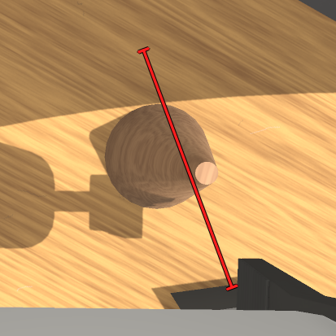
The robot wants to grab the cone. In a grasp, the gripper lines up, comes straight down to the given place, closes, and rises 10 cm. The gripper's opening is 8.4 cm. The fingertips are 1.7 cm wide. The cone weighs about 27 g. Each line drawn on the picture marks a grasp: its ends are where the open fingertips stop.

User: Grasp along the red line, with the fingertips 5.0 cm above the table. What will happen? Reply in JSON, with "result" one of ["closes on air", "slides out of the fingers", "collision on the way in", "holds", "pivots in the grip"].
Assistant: {"result": "holds"}
